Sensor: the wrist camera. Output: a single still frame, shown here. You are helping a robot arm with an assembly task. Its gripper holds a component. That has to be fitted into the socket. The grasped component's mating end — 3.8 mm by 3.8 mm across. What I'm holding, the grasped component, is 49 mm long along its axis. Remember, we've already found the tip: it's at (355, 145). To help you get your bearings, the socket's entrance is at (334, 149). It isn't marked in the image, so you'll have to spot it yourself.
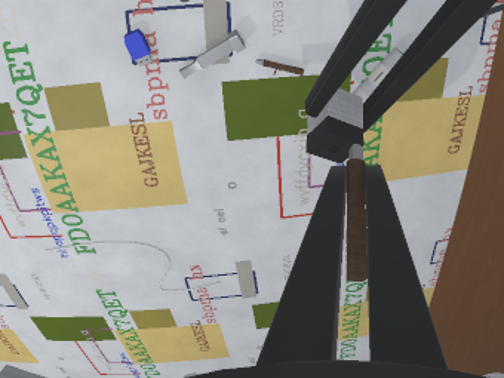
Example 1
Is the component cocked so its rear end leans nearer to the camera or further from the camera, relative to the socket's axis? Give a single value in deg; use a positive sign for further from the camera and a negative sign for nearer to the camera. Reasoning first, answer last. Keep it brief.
If it were straight, the component would be seen about 57° from end-on
It's seen about 57° from end-on
Its rear end leans 57 - 57 = 0°
Answer: 0
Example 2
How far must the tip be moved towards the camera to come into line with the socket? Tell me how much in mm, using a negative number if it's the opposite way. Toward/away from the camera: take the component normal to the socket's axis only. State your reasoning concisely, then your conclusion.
Tip at (355, 145), socket at (334, 149)
Gap along the axis ≈ 4.4 mm
Pushed straight in, it lands at (355, 135)
Its miss has a component of 14.2 px nearer to the camera
Scale that way ≈ 1.47 px/mm
Offset = 14.2 / 1.47 = 9.7 mm
Answer: -9.7
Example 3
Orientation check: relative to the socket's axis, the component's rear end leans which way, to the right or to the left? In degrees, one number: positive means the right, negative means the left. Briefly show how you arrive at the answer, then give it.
Tip at (355, 145)
30 mm back along its center line: (356, 223)
If it were straight, that would be at (356, 223)
The difference has a component of 0.0 px to the right
At about 3.09 px/mm, that's 0.0 / 3.09 = 0.0 mm
Its rear end leans asin(0.0 / 30) = 0° that way
Answer: 0
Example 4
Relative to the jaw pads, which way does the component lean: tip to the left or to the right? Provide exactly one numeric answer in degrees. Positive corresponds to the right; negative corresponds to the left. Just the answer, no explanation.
0
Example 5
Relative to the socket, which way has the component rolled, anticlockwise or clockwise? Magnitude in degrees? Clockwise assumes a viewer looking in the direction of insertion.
Unclear from this view: probably between 13 degrees clockwise and 50 degrees anticlockwise. A closer look or another angle would help.
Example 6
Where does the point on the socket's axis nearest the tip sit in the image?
(334, 159)
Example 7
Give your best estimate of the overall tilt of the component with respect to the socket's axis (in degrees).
0 degrees
